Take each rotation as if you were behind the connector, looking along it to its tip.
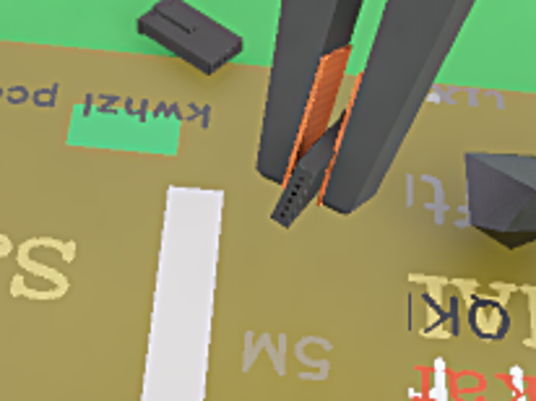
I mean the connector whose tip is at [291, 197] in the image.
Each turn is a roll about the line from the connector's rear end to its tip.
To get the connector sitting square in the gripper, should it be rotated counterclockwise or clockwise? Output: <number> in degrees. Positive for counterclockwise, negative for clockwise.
-12
